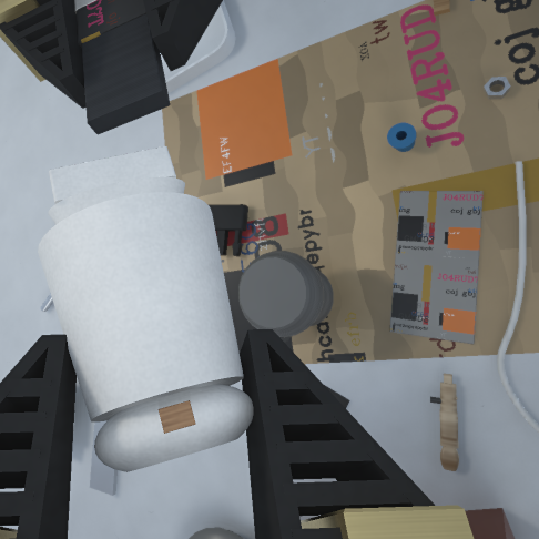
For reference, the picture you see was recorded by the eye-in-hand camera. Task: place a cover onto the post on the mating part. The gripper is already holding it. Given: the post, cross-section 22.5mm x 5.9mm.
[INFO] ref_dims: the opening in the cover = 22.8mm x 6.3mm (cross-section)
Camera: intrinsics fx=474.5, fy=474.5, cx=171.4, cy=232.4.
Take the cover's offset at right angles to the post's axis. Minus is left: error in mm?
-6 mm

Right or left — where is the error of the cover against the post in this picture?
Left

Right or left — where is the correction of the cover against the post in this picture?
Right

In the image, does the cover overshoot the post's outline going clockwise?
Yes.

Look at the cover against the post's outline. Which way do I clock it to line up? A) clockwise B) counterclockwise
B

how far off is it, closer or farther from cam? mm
closer, 6 mm

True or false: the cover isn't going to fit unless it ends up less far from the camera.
False

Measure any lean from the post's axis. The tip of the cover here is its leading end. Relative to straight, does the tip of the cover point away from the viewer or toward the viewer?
toward

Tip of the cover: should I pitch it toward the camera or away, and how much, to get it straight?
Away, 5°

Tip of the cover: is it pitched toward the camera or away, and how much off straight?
Toward, 5°

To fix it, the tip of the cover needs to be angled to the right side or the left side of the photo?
It needs to be angled to the right side.

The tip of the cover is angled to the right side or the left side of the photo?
It is angled to the left side.

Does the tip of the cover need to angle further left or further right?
Further right
